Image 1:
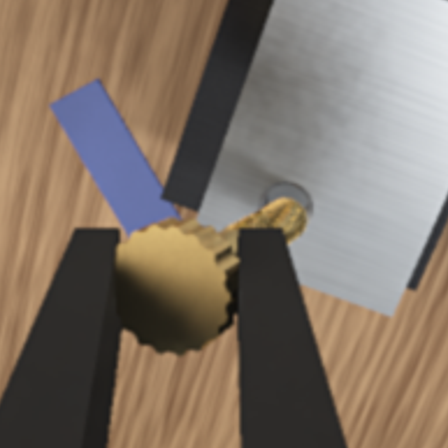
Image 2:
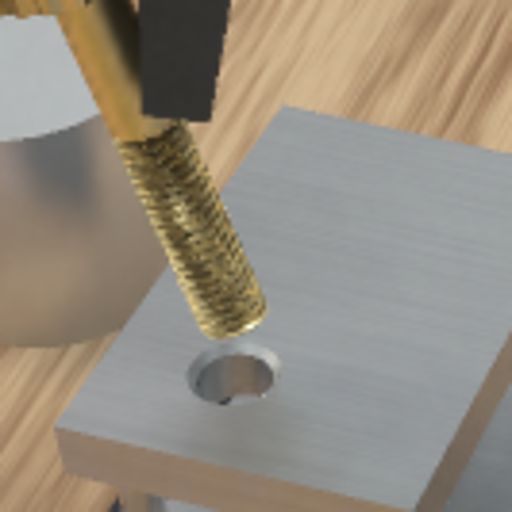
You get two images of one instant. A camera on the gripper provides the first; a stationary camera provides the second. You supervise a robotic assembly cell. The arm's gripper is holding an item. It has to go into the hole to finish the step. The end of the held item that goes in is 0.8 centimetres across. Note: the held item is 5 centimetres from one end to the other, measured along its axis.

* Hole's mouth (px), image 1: (285, 207)
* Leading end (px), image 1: (287, 218)
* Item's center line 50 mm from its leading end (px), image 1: (167, 291)
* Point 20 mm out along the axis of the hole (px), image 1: (276, 250)
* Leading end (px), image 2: (235, 319)
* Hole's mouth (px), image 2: (234, 373)
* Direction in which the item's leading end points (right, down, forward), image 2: [0.22, 0.78, 0.58]
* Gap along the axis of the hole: 7.5 mm
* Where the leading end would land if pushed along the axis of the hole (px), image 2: (243, 368)
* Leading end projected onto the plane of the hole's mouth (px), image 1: (290, 203)
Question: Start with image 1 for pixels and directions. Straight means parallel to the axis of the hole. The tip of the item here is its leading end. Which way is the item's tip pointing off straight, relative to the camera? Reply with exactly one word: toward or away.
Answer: away
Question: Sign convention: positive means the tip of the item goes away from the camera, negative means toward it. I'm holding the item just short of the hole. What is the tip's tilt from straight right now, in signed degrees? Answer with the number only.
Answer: 6
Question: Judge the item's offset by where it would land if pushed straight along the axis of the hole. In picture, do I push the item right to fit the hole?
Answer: No
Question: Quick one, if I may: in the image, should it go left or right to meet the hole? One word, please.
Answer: left
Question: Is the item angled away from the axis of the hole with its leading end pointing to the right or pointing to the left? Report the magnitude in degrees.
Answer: Right, 17°
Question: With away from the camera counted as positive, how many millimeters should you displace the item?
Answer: 1.0 mm
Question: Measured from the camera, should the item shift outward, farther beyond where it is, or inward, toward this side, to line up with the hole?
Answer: Outward
